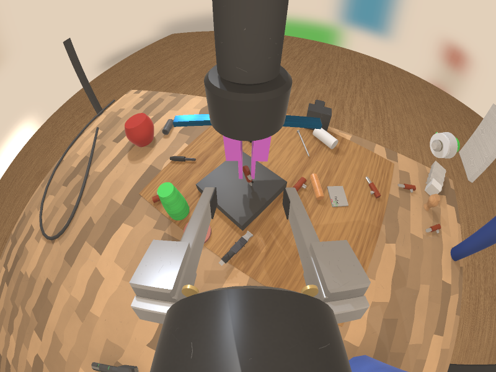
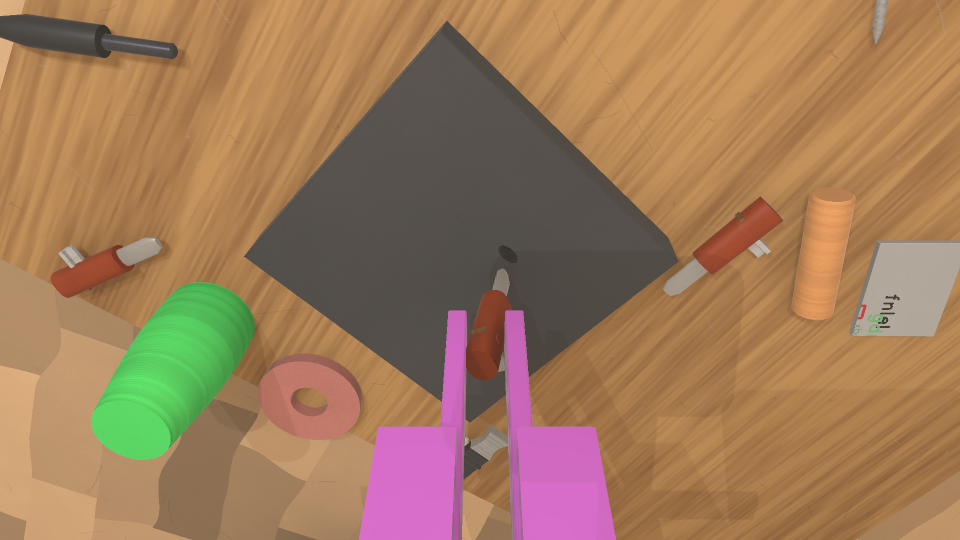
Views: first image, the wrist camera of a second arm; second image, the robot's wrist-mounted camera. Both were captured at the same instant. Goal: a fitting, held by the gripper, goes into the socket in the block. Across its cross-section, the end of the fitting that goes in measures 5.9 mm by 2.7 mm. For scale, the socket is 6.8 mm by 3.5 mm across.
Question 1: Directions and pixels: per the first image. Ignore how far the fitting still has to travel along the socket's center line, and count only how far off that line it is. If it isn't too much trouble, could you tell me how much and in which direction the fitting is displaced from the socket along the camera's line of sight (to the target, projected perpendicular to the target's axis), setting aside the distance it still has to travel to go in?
6 mm toward the camera

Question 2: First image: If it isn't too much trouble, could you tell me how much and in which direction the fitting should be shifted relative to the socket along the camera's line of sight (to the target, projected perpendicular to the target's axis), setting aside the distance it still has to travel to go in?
6 mm away from the camera

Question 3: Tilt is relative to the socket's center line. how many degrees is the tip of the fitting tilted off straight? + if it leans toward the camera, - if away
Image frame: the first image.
-4.9°

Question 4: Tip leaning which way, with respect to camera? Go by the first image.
Away from the camera.

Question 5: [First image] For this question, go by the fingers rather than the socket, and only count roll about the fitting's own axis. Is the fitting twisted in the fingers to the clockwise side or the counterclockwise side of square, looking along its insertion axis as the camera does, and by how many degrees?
the counterclockwise side, 26.5 degrees

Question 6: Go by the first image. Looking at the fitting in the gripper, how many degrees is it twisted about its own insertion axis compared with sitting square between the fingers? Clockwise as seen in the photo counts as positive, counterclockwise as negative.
-26.5°

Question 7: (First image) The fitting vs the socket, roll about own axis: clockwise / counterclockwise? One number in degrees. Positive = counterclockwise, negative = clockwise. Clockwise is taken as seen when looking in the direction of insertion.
-20.8

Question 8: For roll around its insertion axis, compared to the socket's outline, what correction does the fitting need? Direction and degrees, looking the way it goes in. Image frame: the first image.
Counterclockwise 20.8°
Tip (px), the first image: (250, 185)
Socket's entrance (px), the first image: (251, 181)
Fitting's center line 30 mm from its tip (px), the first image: (246, 172)
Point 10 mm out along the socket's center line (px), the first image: (251, 176)
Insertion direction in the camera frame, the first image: [0.01, 0.55, 0.84]
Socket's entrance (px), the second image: (508, 254)
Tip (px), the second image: (504, 273)
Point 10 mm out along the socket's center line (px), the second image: (507, 272)
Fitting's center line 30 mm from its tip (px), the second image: (485, 345)
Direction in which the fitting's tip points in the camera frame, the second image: [0.18, -0.56, 0.81]
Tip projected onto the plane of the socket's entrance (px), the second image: (504, 272)
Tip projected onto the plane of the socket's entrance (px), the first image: (250, 185)

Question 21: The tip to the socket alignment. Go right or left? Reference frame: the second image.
Right
